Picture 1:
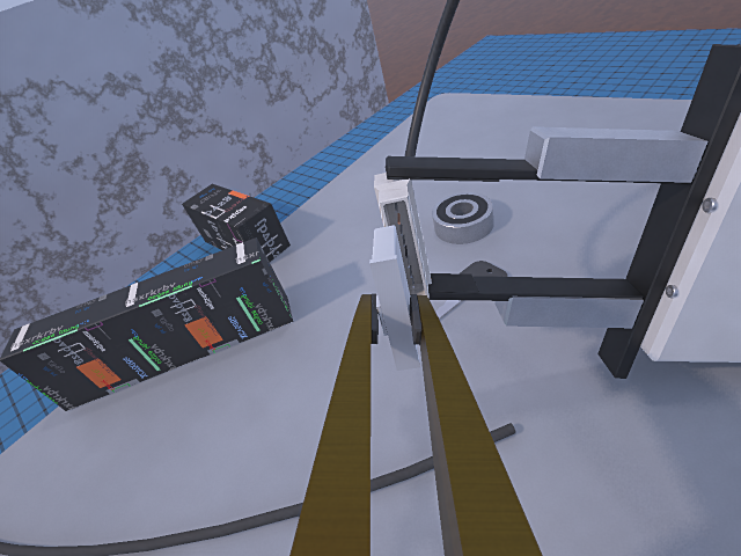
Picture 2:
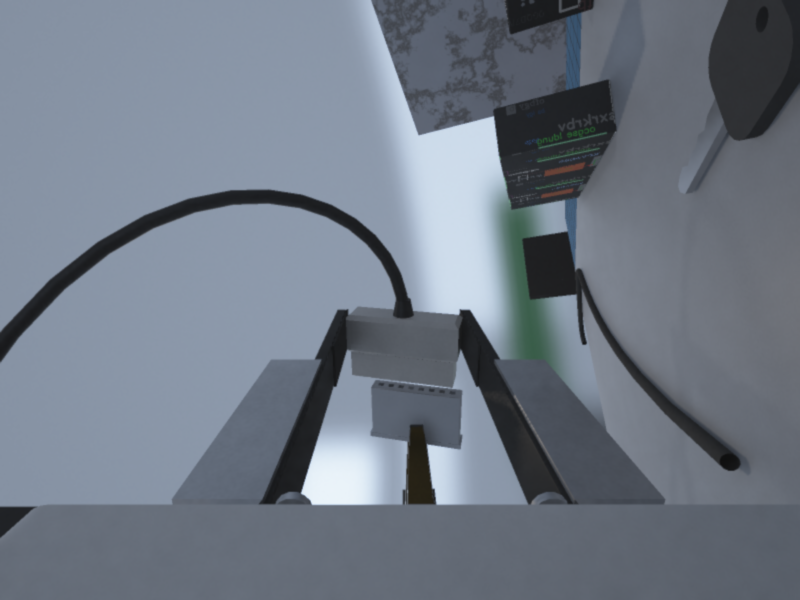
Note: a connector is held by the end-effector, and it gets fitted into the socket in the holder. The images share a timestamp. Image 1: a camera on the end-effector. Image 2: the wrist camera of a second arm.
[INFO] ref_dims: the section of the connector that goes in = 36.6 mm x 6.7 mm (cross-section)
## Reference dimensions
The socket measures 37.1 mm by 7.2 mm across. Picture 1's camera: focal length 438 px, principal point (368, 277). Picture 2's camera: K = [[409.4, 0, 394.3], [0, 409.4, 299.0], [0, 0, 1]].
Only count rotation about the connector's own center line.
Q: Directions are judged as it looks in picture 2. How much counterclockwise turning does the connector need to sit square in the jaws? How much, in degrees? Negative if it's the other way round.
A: 13.6
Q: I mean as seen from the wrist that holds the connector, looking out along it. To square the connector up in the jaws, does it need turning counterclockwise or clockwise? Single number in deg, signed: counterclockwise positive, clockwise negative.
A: -13.6
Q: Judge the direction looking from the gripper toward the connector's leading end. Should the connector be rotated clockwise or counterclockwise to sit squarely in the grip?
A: Clockwise
